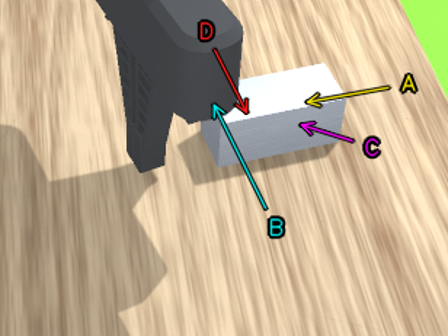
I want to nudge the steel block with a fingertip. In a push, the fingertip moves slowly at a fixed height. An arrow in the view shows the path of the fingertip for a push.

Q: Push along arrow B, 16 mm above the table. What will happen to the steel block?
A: It slides, and turns clockwise by about 50° (seen from above).
